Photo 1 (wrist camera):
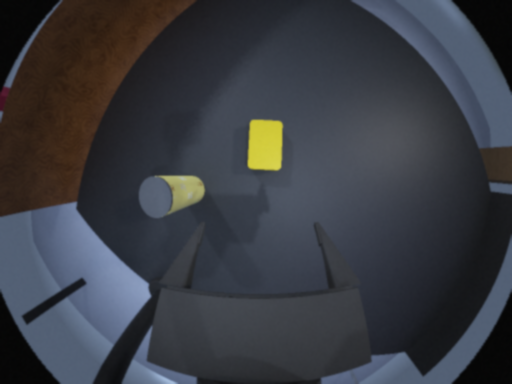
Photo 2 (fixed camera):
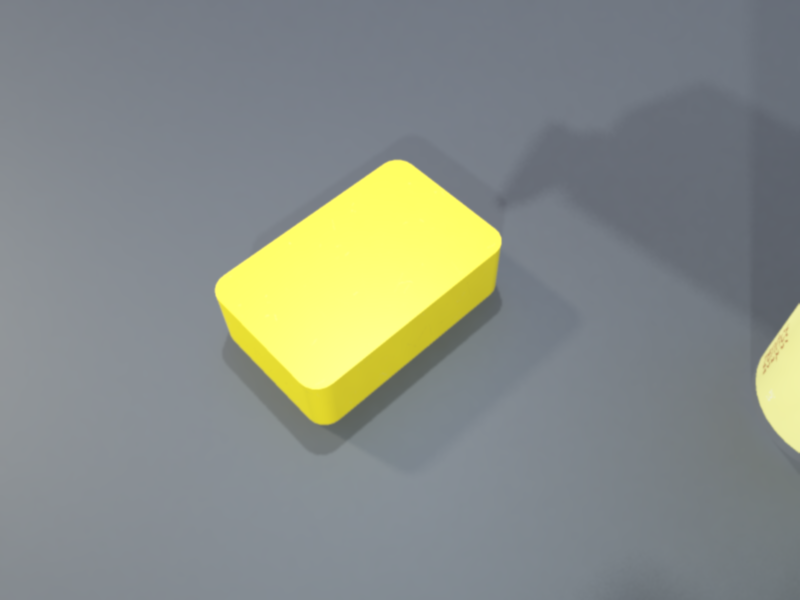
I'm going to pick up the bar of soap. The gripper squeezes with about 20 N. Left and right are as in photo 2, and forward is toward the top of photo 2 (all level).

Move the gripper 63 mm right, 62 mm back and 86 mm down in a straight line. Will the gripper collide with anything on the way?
Yes.
